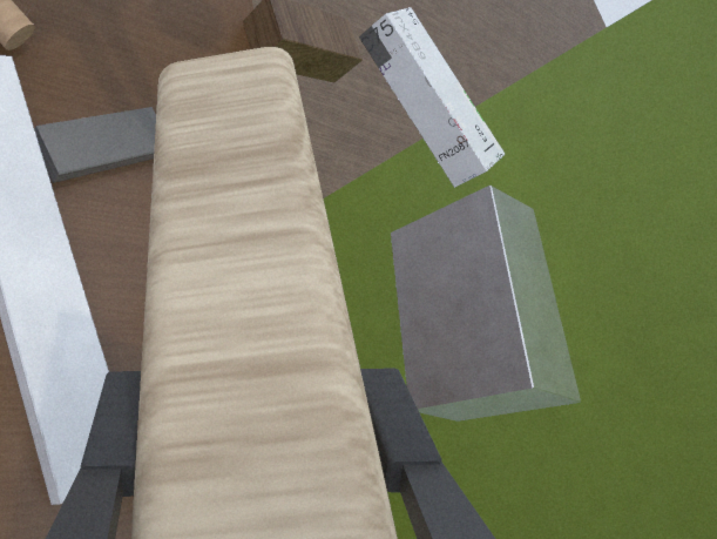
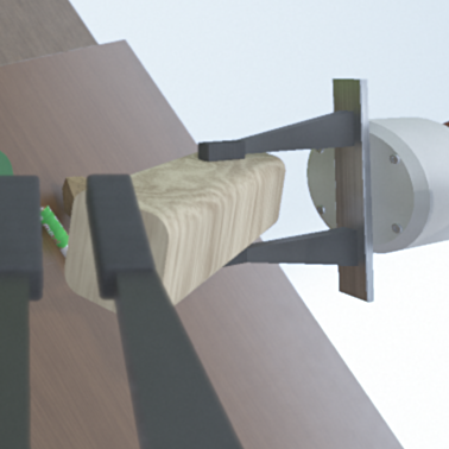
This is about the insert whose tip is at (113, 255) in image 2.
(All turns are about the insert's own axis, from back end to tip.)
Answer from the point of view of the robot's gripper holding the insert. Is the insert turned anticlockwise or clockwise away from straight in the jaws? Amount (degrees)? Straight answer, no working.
Anticlockwise, 10°
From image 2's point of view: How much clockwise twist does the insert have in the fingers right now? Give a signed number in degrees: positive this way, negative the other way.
+10
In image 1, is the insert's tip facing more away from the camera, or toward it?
Away
